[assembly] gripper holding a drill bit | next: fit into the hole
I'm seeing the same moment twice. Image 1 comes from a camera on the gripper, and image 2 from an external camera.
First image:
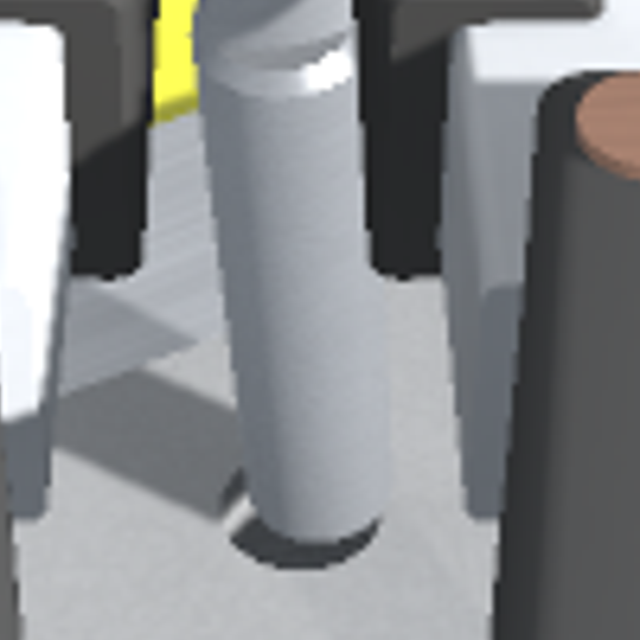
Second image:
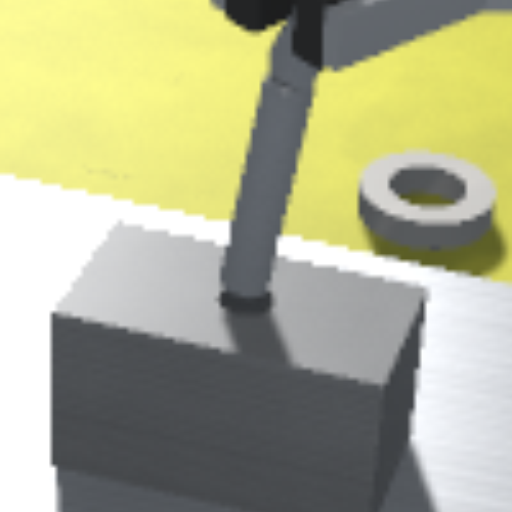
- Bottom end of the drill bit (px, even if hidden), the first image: (320, 489)
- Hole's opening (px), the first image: (300, 509)
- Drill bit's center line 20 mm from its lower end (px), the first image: (303, 289)
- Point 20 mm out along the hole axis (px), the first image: (304, 278)
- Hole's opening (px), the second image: (246, 299)
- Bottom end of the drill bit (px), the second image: (242, 287)
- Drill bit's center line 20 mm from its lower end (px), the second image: (265, 188)
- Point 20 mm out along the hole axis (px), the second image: (252, 202)
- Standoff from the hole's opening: 2.0 mm
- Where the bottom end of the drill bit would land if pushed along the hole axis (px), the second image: (242, 296)
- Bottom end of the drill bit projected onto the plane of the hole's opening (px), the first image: (319, 510)
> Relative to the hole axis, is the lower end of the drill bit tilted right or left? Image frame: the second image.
Left
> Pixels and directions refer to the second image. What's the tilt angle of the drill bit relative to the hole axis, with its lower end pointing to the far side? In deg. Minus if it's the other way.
-3
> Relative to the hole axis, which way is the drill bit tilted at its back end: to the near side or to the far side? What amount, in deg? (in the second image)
3 degrees to the far side
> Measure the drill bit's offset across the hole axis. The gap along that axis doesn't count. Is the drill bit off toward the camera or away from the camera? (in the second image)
away from the camera
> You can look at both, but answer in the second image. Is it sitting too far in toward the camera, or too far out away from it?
Too far out away from it
